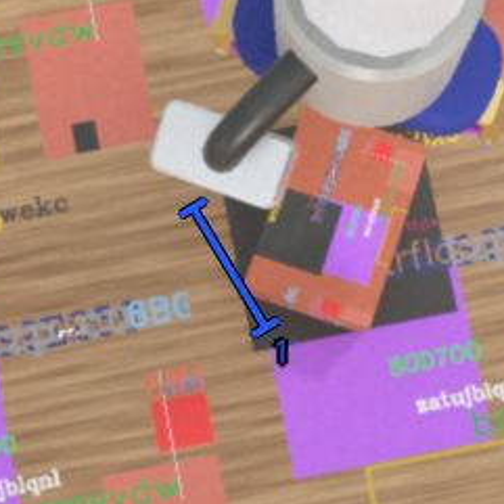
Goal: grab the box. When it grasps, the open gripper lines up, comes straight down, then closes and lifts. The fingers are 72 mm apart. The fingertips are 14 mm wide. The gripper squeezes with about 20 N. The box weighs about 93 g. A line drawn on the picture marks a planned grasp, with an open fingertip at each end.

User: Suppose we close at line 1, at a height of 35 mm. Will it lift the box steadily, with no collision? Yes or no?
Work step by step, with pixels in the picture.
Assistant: Open fingertips: (192, 207) and (265, 327)
Way in: clear.
The fingers overlap it by 25 mm from their tips.
They meet a corner or a slope.
That's too steep for friction to hold.
Answer: No
